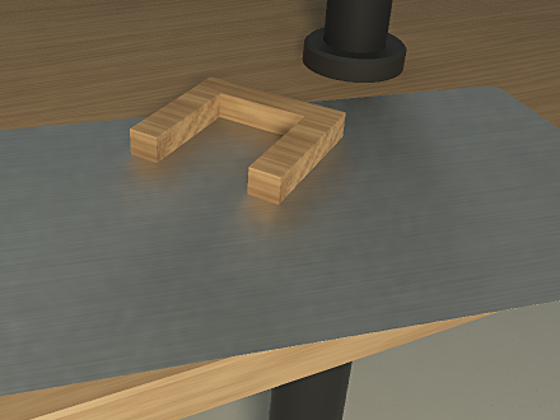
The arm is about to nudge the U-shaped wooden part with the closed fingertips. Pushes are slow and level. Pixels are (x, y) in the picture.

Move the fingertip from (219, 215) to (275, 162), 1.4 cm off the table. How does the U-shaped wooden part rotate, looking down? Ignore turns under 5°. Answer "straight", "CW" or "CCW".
CCW
